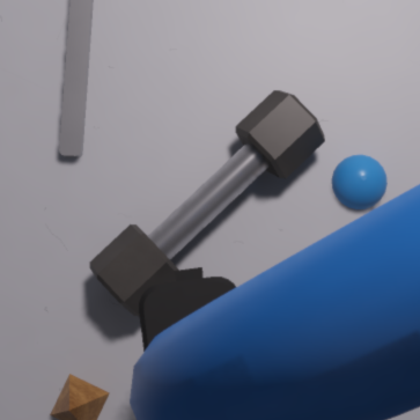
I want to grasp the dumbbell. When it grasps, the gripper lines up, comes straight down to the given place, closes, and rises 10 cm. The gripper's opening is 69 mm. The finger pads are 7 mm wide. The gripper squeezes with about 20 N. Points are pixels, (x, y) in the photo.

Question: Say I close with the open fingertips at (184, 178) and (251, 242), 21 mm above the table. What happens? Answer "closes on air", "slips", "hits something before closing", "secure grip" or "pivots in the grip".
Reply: secure grip
